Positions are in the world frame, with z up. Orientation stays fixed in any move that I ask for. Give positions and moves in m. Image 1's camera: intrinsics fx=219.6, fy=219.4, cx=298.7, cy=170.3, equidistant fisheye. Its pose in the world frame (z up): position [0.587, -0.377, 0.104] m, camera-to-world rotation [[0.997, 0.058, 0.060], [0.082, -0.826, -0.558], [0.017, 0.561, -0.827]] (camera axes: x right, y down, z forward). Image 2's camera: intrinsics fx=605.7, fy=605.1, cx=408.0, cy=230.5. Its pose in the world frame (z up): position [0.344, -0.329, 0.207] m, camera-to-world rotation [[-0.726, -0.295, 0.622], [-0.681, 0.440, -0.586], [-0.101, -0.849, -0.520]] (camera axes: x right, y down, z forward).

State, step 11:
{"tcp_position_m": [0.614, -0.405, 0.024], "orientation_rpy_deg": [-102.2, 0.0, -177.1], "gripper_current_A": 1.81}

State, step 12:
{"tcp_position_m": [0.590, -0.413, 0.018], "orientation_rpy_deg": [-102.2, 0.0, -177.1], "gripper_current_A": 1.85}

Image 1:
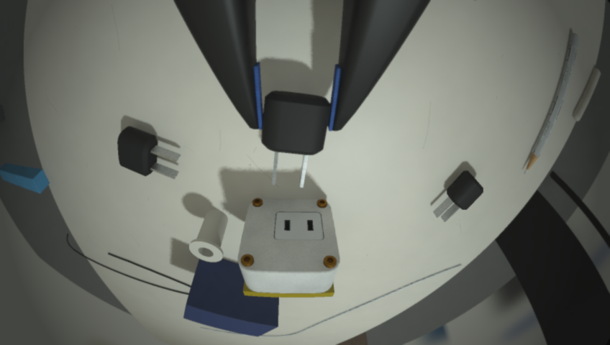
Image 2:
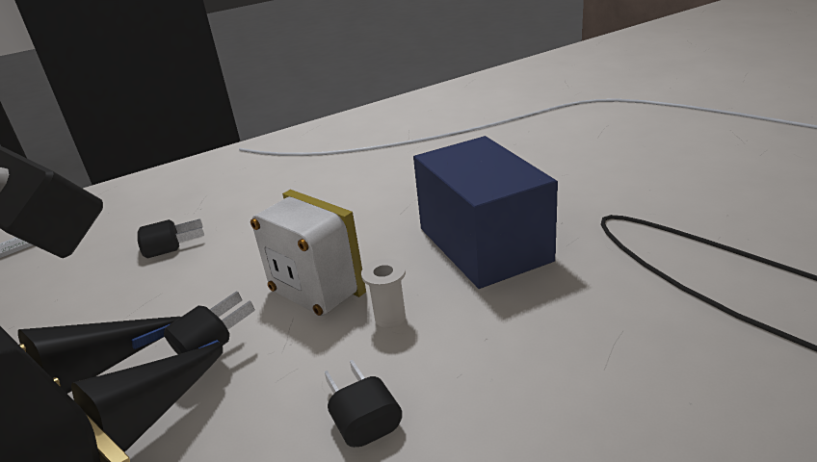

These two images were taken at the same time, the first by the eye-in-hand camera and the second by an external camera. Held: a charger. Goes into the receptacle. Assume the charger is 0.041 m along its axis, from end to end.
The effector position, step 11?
[0.614, -0.405, 0.024]
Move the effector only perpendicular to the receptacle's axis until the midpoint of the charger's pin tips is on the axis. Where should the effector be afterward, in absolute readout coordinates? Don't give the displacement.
[0.596, -0.413, 0.018]
